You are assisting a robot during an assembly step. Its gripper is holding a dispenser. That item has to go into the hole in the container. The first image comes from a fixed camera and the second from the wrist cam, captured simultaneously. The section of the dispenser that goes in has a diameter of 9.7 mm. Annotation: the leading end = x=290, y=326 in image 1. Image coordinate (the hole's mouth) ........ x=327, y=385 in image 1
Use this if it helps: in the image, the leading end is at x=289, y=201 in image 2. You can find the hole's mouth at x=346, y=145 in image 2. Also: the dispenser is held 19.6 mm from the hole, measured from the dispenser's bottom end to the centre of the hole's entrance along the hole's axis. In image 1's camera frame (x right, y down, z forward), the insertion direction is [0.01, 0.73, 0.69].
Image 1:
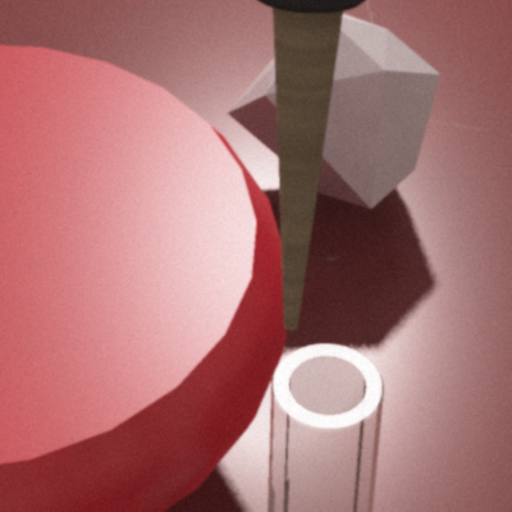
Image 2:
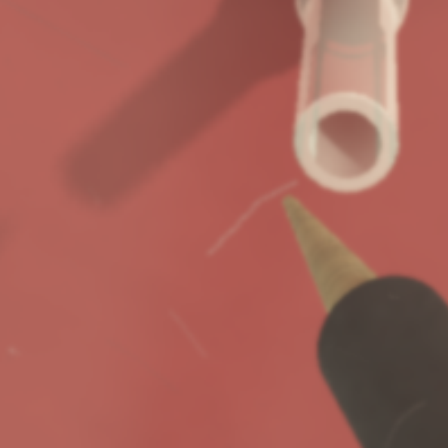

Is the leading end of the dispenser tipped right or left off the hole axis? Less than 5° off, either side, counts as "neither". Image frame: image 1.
neither

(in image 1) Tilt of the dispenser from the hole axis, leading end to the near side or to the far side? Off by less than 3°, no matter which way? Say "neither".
Near side

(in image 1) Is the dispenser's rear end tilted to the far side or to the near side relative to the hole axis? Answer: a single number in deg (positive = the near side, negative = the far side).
-20

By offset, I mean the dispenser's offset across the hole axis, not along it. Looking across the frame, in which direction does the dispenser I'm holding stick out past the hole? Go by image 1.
To the left.

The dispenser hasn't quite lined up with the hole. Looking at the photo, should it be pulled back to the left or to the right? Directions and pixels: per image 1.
It should be pulled back to the right.

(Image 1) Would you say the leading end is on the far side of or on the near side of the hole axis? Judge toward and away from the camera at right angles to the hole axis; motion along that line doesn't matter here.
Near side

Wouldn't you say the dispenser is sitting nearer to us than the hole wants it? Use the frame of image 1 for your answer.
Yes
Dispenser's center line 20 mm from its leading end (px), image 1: x=297, y=199
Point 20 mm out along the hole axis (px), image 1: x=333, y=296
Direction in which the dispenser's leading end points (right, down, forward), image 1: [-0.03, 0.92, 0.39]
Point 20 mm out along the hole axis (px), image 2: x=343, y=210
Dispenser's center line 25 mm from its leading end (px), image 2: x=330, y=262
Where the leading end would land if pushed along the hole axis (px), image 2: x=295, y=138
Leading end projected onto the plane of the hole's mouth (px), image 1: x=287, y=413
